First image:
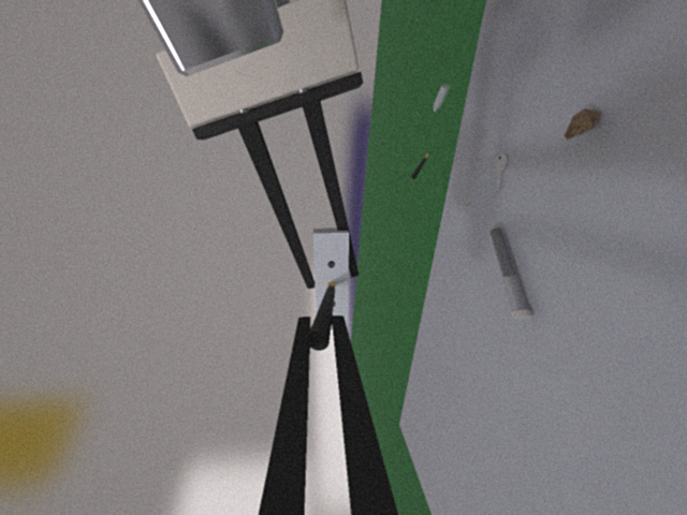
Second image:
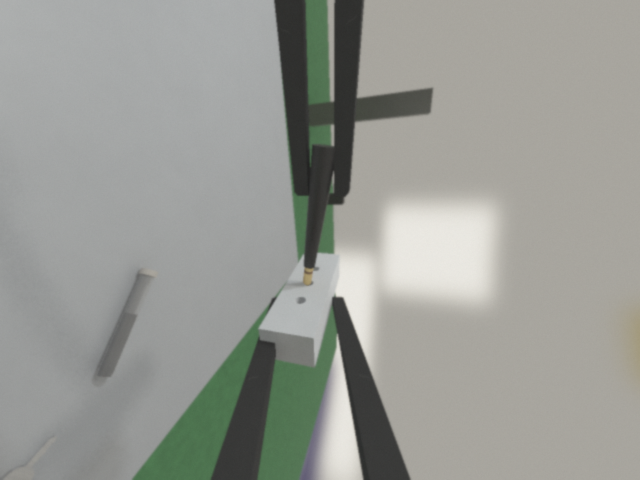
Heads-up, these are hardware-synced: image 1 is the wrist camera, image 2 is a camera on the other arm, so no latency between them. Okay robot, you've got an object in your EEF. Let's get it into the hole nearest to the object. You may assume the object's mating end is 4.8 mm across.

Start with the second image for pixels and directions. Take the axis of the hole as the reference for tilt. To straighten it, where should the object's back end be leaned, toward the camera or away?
It should be leaned away from the camera.
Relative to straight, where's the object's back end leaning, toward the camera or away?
It's leaning toward the camera.
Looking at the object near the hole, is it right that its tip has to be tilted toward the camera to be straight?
Yes
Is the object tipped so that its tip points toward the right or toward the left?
Its tip points toward the left.
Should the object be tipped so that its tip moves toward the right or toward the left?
Its tip should move toward the right.
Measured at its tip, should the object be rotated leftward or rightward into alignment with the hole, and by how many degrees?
Rightward, 8°
